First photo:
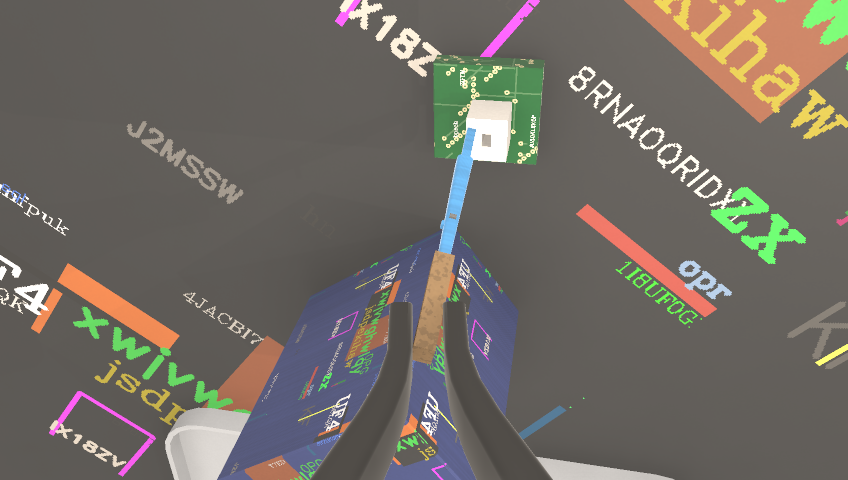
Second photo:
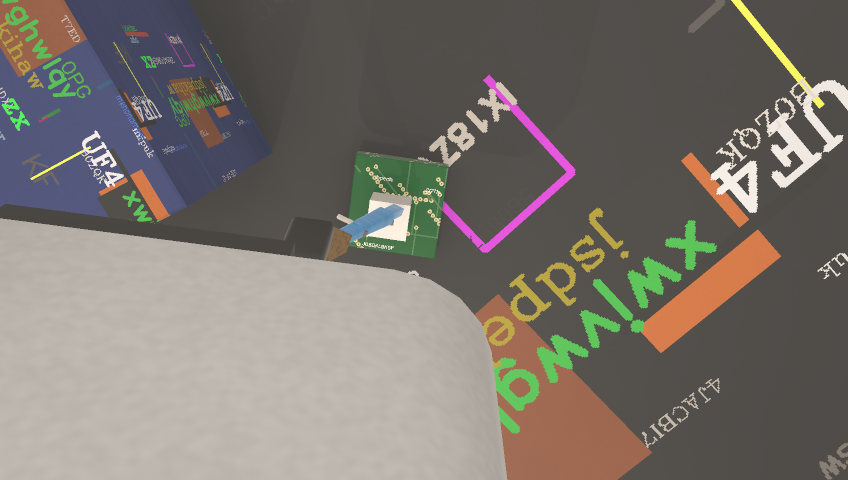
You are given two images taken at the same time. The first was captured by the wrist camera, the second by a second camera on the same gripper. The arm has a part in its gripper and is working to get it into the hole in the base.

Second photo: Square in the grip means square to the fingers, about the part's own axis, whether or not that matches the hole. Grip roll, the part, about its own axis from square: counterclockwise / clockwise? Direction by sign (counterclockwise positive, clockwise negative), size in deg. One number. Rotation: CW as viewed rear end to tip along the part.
-10

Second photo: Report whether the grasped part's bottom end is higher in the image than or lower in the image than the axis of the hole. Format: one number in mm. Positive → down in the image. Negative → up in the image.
-4.1

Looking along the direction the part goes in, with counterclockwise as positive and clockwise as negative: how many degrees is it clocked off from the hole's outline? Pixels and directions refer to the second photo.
-13°

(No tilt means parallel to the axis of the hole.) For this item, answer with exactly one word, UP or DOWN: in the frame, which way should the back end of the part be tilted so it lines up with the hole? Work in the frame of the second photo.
DOWN

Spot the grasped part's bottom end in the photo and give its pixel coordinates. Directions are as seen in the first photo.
(470, 132)

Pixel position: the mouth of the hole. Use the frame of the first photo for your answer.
(486, 140)

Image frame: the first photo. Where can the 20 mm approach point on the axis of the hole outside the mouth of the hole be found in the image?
(477, 172)

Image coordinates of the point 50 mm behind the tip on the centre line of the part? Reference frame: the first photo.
(441, 266)

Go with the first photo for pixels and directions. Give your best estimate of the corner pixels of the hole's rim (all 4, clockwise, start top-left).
(481, 134), (491, 134), (490, 146), (481, 146)

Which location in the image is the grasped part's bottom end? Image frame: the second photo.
(397, 209)

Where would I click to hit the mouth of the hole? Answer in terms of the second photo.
(387, 220)

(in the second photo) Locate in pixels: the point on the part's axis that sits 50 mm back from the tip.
(335, 240)

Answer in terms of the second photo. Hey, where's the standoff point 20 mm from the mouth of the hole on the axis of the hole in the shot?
(383, 236)

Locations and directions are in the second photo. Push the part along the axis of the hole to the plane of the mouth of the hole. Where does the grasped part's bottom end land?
(398, 208)

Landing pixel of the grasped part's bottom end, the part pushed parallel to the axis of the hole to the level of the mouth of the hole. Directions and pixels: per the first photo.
(471, 130)
